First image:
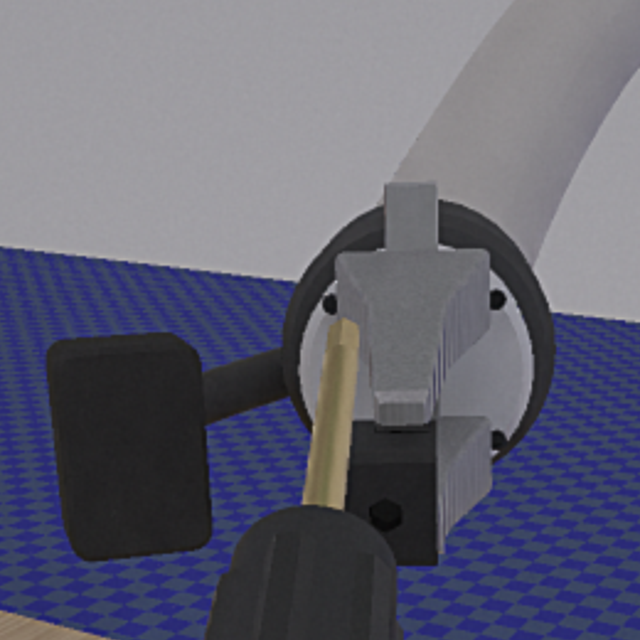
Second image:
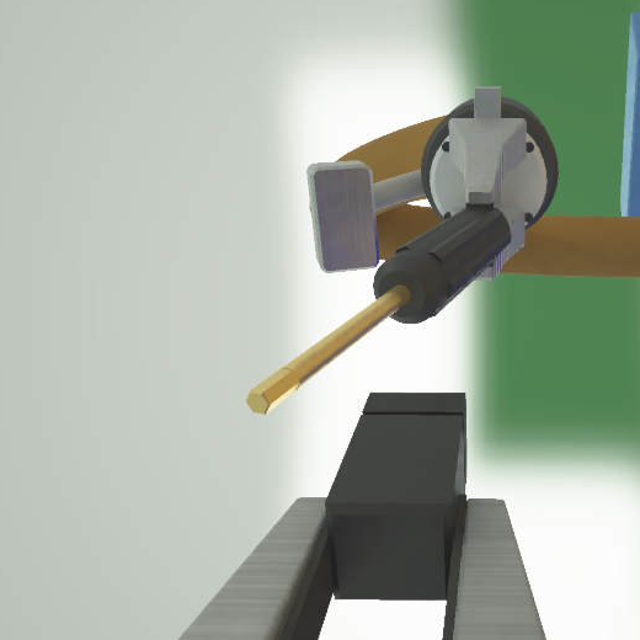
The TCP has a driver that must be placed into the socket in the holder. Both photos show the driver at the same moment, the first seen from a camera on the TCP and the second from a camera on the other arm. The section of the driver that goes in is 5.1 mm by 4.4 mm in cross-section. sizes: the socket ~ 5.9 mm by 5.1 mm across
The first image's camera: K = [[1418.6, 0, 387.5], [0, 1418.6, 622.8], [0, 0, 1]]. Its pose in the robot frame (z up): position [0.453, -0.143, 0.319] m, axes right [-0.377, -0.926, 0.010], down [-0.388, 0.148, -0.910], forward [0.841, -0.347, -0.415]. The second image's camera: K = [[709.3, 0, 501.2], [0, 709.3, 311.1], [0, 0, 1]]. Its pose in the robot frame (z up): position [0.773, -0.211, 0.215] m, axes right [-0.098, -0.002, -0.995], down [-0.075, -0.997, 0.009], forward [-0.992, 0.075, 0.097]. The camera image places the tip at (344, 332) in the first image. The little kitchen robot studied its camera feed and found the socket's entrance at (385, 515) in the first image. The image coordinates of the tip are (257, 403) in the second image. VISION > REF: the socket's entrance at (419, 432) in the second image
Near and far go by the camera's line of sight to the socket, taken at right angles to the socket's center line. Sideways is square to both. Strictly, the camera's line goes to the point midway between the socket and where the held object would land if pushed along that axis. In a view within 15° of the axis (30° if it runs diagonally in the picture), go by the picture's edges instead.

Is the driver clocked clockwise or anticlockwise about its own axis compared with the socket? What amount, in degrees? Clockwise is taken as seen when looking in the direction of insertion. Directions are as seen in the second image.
0 degrees
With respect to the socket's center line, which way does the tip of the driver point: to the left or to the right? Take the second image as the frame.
Left
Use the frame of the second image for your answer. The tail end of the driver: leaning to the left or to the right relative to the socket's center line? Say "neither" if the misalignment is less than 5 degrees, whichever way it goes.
Right
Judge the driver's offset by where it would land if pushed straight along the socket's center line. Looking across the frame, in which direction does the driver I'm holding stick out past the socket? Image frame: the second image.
To the left.
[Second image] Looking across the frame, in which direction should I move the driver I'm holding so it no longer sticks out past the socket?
To the right.
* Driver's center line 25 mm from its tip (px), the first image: (334, 408)
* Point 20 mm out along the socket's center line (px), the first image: (380, 552)
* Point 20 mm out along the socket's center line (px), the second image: (431, 383)
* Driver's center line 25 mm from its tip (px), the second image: (327, 350)
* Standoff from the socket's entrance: 0.7 mm
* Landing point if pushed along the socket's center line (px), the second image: (255, 405)
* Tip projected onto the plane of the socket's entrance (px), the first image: (344, 332)
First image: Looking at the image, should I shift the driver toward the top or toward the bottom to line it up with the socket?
Shift it toward the bottom of the image.
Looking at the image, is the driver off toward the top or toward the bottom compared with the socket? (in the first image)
It's off toward the top of the image.
